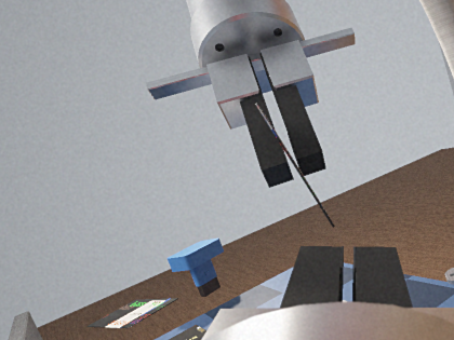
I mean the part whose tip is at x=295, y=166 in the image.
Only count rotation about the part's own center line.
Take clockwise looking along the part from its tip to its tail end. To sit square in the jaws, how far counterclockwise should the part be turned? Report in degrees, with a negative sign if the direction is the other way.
-13

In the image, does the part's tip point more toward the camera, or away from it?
toward

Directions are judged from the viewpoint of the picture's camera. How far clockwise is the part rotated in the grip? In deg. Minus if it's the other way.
-13
